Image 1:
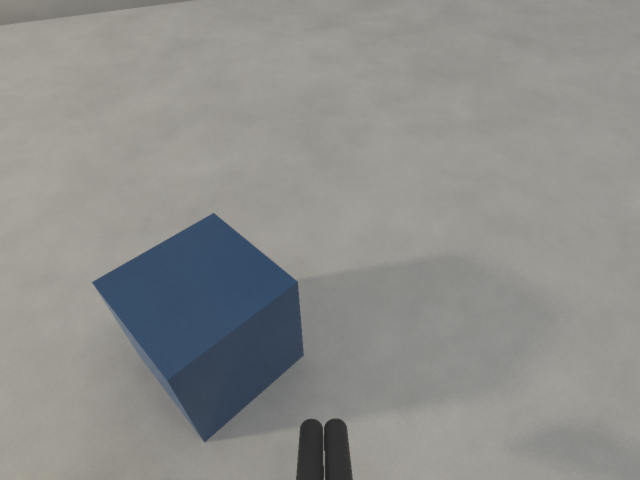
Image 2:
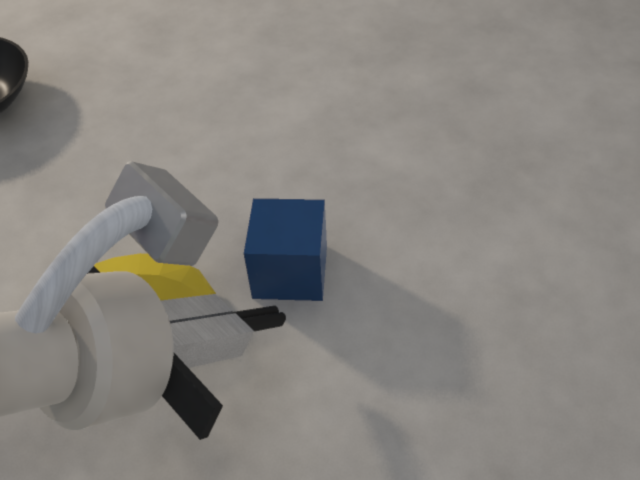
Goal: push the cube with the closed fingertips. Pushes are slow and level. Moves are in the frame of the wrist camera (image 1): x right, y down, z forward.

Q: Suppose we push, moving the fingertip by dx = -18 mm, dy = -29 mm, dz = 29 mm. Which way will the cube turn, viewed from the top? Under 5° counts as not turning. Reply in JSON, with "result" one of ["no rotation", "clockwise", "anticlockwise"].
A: {"result": "anticlockwise"}

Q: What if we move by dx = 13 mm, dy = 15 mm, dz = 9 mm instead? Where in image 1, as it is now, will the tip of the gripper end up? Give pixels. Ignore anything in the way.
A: (366, 469)
